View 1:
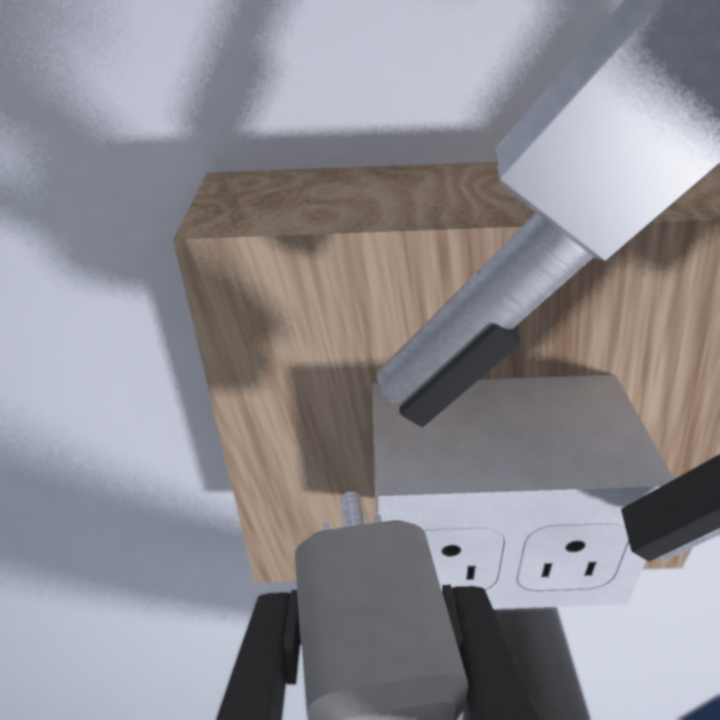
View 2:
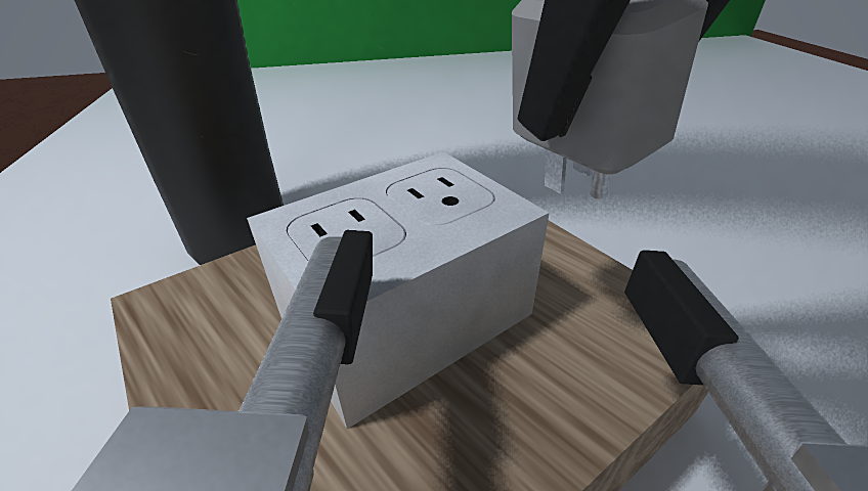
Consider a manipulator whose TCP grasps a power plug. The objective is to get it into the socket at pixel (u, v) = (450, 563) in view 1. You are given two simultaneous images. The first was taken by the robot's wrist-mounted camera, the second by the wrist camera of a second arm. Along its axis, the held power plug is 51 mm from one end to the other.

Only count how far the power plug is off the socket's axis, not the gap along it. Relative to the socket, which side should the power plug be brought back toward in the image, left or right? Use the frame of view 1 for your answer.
Right
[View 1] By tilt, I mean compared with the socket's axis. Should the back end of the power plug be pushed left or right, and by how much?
Left, 7°
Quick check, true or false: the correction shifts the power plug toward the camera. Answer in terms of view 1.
False
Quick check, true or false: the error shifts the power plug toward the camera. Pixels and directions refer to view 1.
True
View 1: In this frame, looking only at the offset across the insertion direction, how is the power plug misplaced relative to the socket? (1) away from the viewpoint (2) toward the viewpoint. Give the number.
2
